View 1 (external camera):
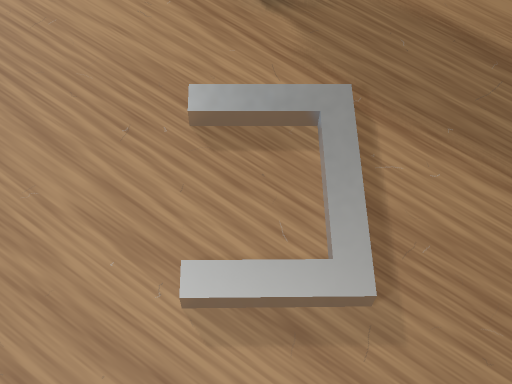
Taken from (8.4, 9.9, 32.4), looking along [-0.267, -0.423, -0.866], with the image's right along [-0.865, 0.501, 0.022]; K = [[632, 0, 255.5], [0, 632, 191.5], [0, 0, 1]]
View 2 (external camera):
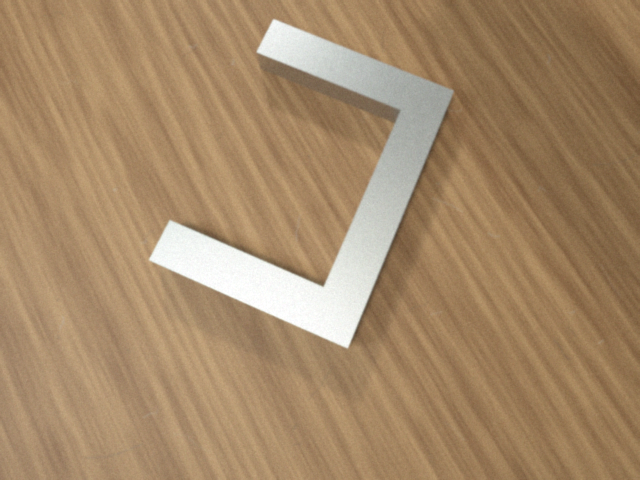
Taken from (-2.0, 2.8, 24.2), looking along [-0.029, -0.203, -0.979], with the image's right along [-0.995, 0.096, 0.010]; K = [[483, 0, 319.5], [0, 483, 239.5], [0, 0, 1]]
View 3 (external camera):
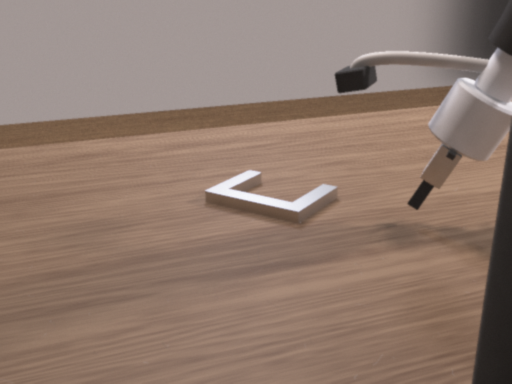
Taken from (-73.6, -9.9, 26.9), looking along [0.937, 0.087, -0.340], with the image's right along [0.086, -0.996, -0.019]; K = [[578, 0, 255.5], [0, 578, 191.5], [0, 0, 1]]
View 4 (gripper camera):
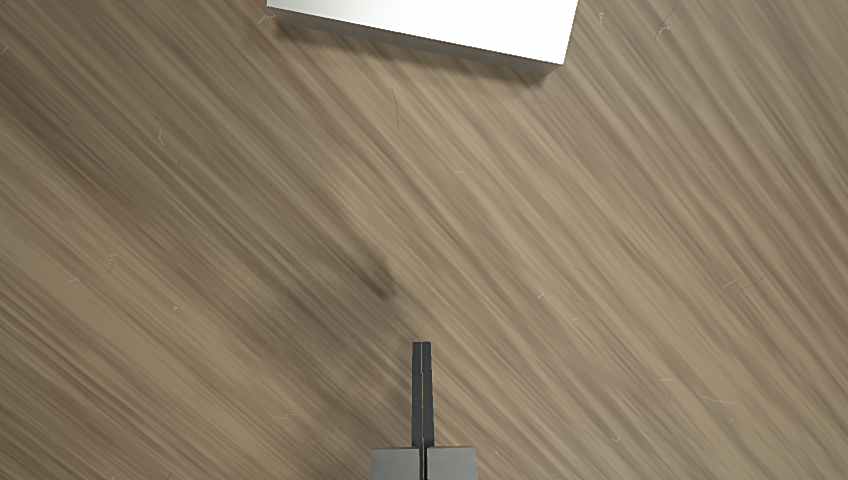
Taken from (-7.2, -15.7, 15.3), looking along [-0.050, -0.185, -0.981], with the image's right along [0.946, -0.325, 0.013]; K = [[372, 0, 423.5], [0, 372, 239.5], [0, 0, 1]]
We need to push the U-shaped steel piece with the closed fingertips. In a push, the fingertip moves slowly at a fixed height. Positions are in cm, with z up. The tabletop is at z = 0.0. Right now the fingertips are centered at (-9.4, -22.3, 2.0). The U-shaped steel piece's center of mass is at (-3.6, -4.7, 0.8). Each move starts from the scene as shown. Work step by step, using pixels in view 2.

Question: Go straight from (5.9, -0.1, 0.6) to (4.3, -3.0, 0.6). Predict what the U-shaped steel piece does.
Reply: Center of mass: (331, 187)
Path: (146, 296) to (178, 234)
Looking along the push, its line passes 6.1 cm left of the center of mass.
Pushing on the left turns it clockwise.
Answer: It slides, and turns clockwise by about 10° (seen from above).

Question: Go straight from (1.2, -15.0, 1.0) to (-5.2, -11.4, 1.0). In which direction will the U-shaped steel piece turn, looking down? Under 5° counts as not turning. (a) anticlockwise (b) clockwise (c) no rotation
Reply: Center of mass: (331, 187)
Path: (225, 13) to (349, 62)
Looking along the push, its line passes 6.7 cm left of the center of mass.
Pushing on the left turns it clockwise.
Answer: b
